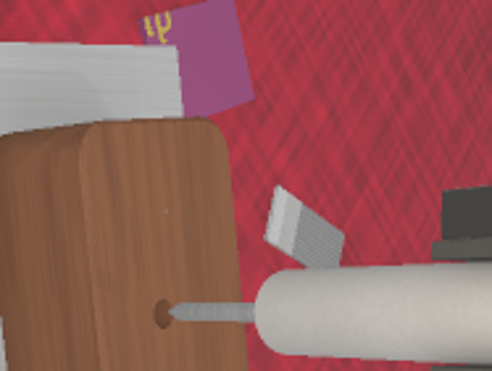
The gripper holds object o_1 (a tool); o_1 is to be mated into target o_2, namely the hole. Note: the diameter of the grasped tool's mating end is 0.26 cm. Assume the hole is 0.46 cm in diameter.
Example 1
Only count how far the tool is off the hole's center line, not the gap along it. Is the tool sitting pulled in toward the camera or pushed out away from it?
Pulled in toward the camera, 5 mm.
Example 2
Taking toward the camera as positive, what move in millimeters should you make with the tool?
-5 mm
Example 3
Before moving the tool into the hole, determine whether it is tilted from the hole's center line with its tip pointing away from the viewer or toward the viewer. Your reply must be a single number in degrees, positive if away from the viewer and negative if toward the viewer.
18
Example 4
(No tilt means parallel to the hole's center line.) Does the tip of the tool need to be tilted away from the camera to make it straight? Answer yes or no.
no
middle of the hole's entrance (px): [163, 313]
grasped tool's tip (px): [168, 311]
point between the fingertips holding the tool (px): [480, 313]
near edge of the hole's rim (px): [153, 314]
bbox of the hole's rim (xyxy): [153, 299, 173, 328]
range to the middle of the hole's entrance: 20.1 cm
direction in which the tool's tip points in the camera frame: [-0.57, 0.00, 0.82]
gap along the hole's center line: 6 mm
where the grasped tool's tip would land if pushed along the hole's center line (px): [139, 311]
